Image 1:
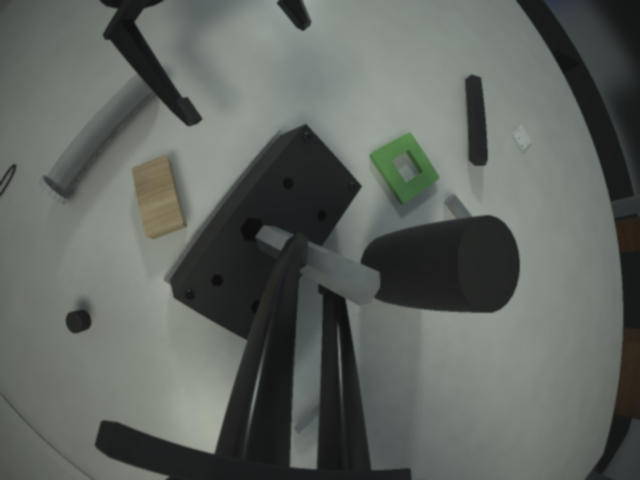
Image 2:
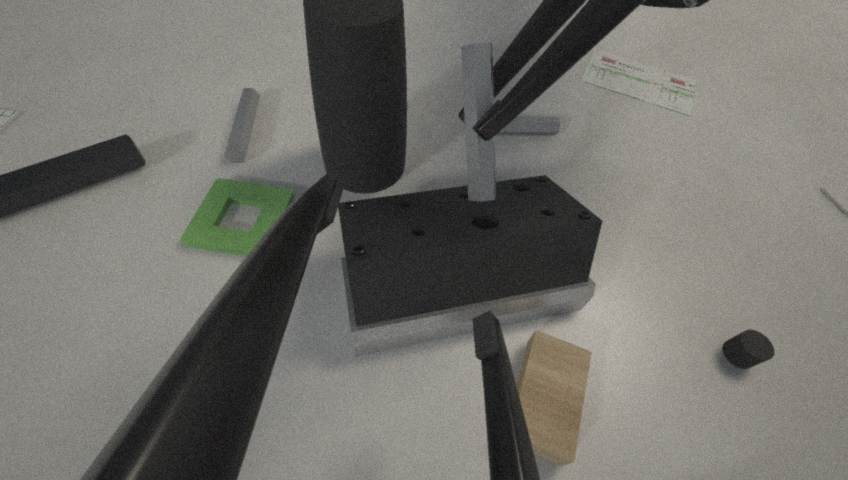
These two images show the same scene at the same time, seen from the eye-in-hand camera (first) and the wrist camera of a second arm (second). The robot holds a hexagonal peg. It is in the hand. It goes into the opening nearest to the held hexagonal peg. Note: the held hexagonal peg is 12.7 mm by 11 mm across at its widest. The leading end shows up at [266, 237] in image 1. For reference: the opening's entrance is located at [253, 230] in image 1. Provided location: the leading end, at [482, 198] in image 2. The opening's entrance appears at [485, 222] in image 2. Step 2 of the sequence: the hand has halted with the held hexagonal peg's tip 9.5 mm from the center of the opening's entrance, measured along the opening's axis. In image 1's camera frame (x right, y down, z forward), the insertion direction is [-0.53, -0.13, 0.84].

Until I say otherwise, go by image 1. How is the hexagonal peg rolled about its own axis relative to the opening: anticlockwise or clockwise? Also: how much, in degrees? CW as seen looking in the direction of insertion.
0 degrees

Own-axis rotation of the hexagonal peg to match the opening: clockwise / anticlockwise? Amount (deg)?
0 degrees

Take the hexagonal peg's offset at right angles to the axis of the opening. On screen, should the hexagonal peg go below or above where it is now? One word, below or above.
above

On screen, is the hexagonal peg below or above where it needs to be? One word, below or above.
below

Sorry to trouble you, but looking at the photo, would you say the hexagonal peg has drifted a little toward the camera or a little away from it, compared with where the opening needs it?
away

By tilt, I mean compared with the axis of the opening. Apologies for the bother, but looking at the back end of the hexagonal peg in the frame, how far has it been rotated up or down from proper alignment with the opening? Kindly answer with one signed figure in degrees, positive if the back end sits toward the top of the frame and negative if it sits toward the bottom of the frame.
-5°

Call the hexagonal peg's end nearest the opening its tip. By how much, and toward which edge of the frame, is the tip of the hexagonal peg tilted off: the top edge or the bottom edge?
5° toward the top edge

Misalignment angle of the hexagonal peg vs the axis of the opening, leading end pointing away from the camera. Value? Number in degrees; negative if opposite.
-14

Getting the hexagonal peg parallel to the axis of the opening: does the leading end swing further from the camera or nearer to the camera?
Further
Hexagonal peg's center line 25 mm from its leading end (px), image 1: [300, 254]
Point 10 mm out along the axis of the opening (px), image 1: [260, 232]
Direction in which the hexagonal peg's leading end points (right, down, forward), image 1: [-0.67, -0.28, 0.69]
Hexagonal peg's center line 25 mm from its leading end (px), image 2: [480, 138]
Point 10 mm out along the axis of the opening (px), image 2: [486, 201]
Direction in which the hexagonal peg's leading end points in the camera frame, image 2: [0.08, 0.94, 0.32]
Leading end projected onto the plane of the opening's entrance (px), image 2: [481, 217]
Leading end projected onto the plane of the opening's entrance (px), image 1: [259, 235]
